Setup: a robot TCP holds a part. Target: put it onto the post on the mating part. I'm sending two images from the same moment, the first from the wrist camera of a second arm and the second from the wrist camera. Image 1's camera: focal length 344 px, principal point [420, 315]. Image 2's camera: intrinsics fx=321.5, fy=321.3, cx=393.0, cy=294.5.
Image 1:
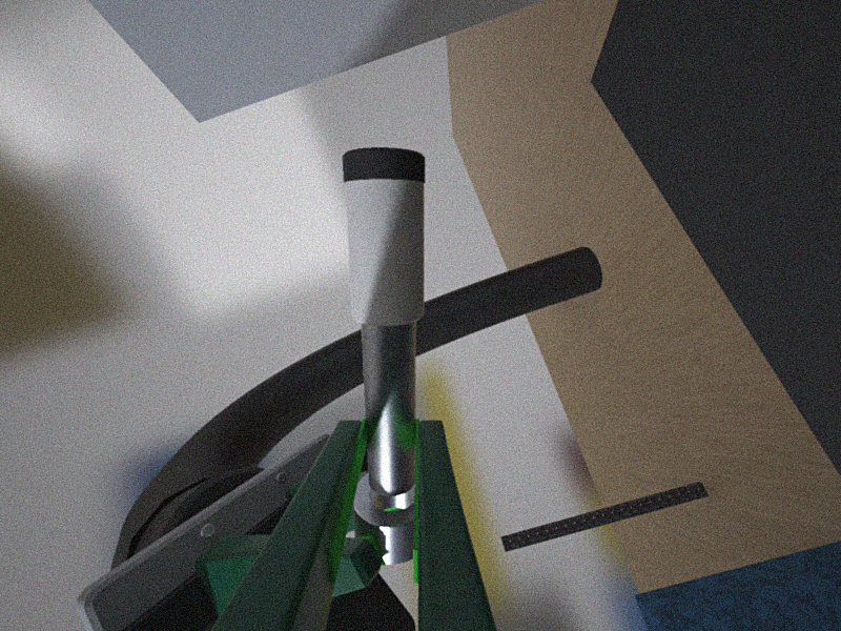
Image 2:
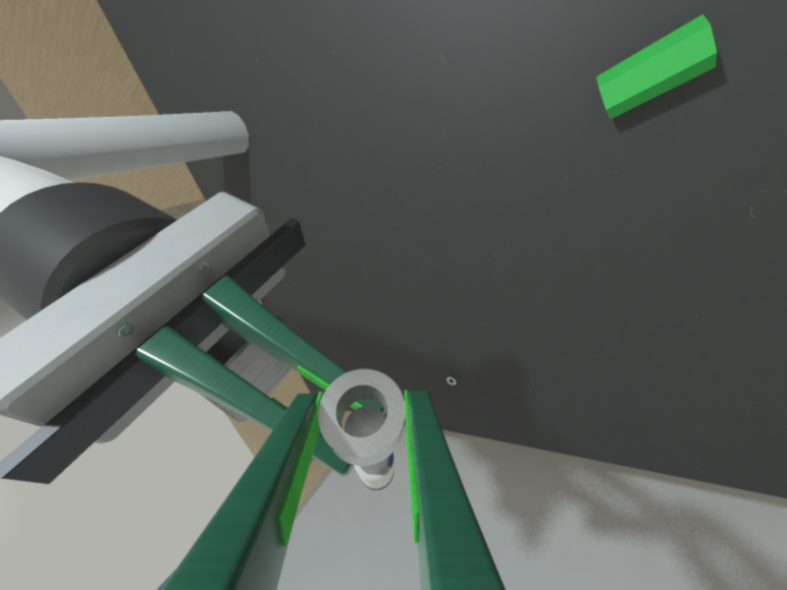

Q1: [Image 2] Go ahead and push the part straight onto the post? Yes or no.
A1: Yes. It's lined up and straight, so slide it straight on.
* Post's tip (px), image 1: [392, 478]
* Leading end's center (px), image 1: [393, 491]
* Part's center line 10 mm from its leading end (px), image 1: [394, 520]
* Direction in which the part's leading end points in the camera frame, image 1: [0.00, -0.96, -0.27]
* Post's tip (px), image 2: [365, 427]
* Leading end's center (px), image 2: [365, 422]
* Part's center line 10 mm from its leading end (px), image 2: [362, 412]
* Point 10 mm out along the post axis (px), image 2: [363, 418]
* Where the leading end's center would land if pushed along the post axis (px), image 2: [366, 426]
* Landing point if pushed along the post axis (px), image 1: [393, 478]
